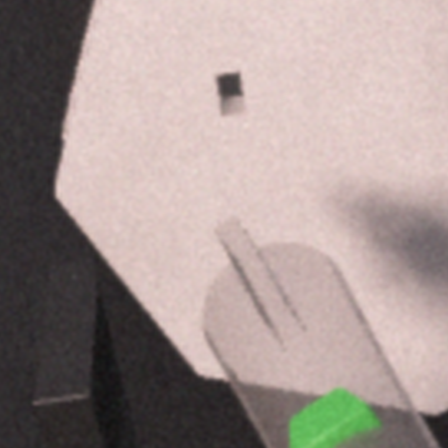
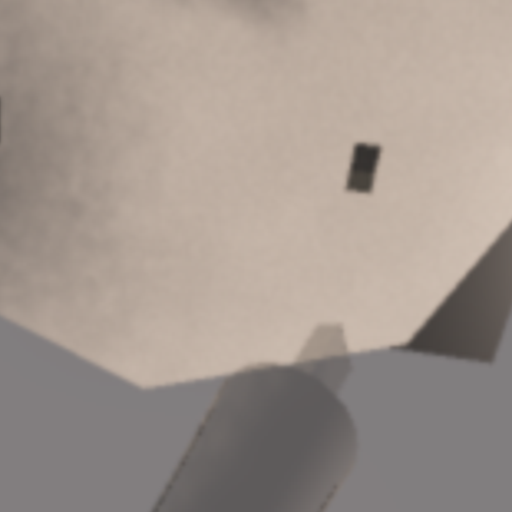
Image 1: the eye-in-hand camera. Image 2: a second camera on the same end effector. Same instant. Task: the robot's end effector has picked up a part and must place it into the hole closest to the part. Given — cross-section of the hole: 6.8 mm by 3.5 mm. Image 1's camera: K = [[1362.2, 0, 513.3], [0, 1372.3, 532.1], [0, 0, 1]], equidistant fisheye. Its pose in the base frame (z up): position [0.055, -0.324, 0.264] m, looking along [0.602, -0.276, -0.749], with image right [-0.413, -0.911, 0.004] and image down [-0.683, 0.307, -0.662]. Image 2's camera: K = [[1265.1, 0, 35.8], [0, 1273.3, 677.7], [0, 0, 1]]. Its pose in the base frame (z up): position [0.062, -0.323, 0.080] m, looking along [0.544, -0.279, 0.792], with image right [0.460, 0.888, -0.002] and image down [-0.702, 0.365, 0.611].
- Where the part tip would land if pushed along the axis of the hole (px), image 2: (361, 177)
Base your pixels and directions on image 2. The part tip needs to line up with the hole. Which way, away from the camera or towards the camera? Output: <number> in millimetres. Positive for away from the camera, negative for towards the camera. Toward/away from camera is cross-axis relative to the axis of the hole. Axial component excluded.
-1.2
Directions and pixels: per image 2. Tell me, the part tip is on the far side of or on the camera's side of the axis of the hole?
Far side
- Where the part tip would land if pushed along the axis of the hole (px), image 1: (229, 86)
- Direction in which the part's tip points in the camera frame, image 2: [0.47, -0.72, 0.51]
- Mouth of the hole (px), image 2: (363, 168)
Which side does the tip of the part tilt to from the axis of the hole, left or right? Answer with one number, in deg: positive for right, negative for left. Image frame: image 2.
14.5
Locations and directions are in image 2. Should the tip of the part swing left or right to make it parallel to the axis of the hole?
Left
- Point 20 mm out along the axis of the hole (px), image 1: (234, 172)
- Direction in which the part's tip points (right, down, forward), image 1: [-0.42, -0.65, 0.63]
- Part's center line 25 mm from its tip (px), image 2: (251, 486)
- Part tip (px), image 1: (236, 238)
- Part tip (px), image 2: (335, 345)
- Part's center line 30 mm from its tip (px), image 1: (319, 388)
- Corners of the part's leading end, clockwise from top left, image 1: (213, 227), (234, 213), (259, 248), (239, 262)
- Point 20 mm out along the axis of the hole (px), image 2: (349, 256)
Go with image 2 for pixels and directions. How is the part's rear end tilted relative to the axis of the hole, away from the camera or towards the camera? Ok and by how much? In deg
Away, 1.4°
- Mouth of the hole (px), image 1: (230, 94)
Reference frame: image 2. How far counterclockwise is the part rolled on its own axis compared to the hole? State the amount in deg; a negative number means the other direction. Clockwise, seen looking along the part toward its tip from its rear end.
22.7
